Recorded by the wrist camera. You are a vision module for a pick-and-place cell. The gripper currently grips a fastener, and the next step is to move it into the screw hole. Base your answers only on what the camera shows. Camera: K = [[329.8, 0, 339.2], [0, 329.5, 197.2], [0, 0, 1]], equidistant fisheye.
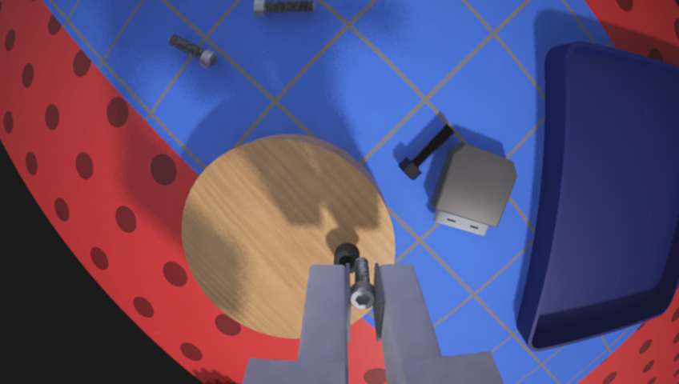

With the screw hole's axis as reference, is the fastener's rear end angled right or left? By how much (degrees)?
0 degrees
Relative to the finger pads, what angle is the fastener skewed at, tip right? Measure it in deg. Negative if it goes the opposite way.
3
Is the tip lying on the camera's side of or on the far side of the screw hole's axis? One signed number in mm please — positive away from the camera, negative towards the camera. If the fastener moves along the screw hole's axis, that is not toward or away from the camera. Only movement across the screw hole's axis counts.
0.0
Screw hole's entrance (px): [346, 262]
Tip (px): [361, 263]
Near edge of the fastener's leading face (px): [361, 256]
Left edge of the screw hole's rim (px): [338, 262]
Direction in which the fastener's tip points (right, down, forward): [0.05, -0.28, 0.96]
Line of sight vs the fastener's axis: 28 degrees
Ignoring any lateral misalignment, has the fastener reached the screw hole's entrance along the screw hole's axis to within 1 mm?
Yes
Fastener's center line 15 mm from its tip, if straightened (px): [362, 281]
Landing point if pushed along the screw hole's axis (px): [361, 262]
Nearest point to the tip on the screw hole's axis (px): [346, 262]
